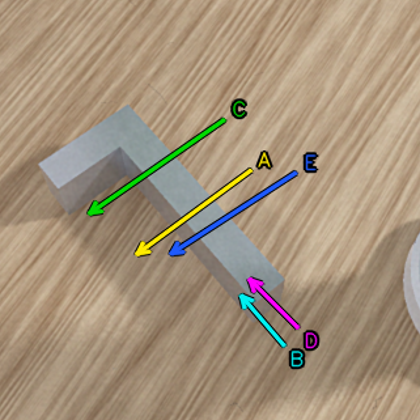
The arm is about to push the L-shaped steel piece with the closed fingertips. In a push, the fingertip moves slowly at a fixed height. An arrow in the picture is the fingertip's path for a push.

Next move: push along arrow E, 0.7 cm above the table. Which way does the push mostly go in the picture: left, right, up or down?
left

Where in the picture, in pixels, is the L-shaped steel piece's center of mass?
[163, 200]

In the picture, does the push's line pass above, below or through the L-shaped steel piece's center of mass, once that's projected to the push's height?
Below it

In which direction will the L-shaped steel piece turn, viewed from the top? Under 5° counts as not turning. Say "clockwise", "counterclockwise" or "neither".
clockwise
